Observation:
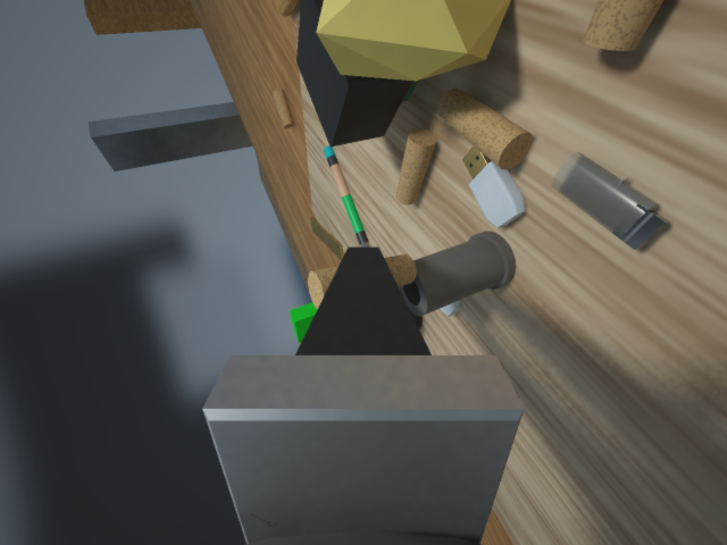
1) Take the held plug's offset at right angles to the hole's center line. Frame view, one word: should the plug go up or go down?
down
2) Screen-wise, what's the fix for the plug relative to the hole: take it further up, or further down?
Take it further down on the screen.
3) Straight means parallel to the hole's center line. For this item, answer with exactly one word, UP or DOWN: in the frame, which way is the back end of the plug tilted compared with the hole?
UP
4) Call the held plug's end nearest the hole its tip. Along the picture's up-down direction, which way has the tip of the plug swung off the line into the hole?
Downward
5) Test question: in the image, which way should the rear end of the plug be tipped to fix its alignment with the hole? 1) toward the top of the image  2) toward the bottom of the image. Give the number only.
2
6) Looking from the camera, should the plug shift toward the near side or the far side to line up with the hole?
Far side
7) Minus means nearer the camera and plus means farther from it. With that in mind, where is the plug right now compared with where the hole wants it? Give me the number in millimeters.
-7.6 mm
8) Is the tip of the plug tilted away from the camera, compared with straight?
Yes
